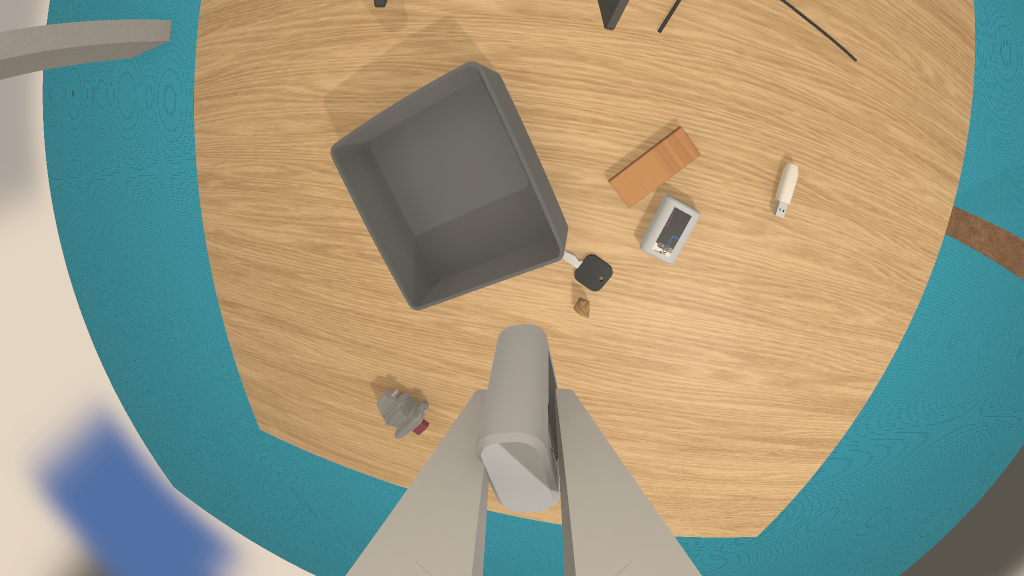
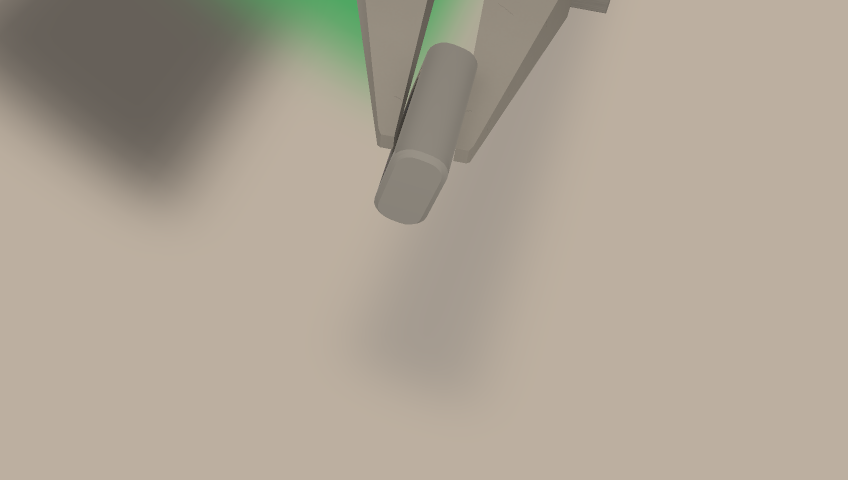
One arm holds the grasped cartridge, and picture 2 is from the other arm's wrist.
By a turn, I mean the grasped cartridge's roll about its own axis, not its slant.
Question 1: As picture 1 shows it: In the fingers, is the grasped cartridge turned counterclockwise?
yes

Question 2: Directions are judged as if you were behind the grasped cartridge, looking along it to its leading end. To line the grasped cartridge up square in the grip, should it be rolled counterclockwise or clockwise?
clockwise

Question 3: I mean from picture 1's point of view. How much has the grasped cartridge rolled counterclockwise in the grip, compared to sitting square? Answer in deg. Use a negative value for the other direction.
+12

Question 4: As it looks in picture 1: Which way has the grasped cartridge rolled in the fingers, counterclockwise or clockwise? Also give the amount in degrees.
counterclockwise, 12°
